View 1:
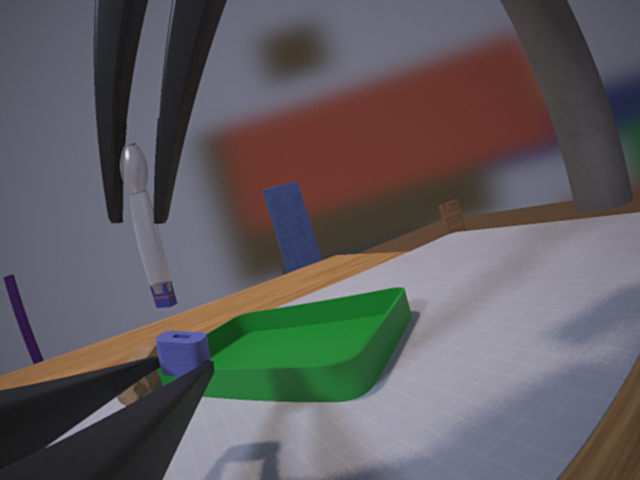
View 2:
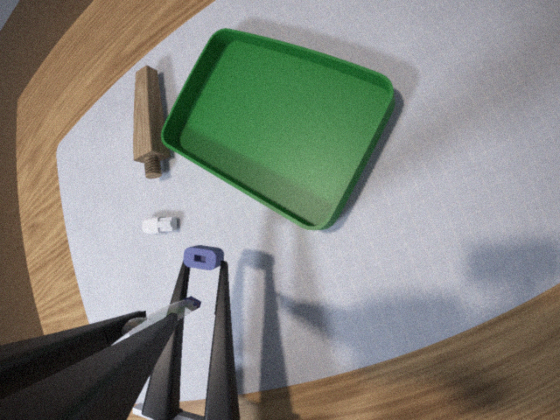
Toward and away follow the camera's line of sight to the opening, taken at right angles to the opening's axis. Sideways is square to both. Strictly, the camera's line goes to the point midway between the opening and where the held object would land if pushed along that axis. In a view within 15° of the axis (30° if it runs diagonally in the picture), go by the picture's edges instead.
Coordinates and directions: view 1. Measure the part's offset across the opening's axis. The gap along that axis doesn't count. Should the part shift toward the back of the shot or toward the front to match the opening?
Toward the back
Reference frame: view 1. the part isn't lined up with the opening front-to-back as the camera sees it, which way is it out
forward, toward the camera
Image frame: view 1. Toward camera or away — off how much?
21.5 mm toward the camera.
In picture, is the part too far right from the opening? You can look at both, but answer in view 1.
No
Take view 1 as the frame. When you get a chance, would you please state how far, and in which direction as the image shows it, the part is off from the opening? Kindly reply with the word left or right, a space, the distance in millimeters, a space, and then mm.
left 4.0 mm
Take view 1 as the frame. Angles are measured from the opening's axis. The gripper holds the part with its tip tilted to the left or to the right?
The tip is tilted to the right.
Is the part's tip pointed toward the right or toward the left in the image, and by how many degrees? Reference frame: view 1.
Toward the right, 10°
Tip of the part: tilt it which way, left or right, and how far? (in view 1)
10° to the left
